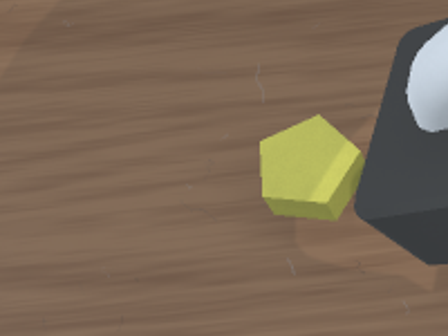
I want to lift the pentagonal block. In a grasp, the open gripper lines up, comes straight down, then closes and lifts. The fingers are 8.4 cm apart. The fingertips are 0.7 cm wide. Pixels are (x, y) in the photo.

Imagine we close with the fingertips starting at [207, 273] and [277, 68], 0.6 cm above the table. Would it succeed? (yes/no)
no
